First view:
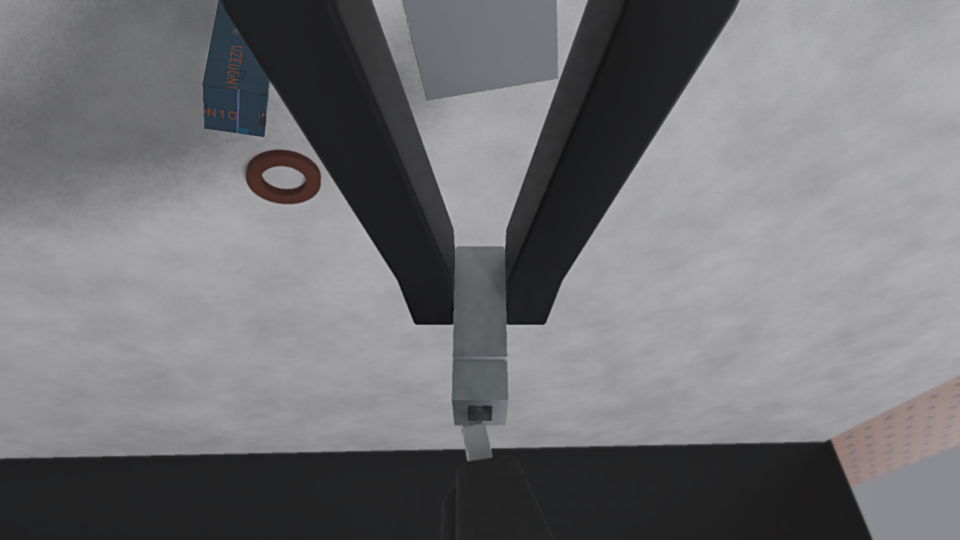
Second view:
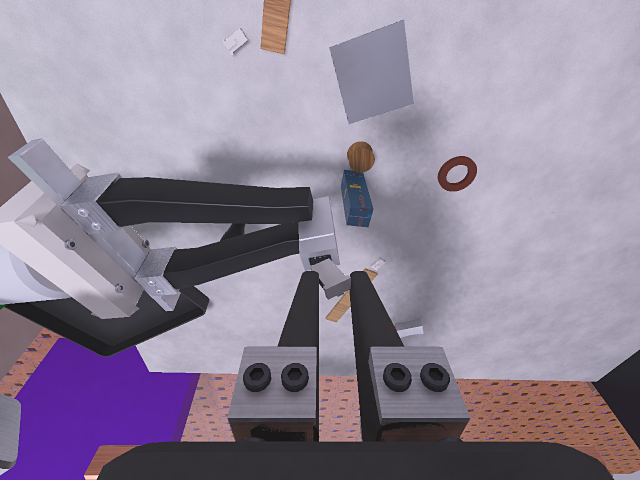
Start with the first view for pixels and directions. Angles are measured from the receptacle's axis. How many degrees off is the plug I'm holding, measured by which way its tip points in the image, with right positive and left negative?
-13°

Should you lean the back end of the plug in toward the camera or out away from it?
toward

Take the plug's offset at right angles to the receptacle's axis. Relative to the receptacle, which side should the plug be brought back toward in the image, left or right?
Right

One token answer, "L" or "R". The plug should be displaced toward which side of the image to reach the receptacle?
R
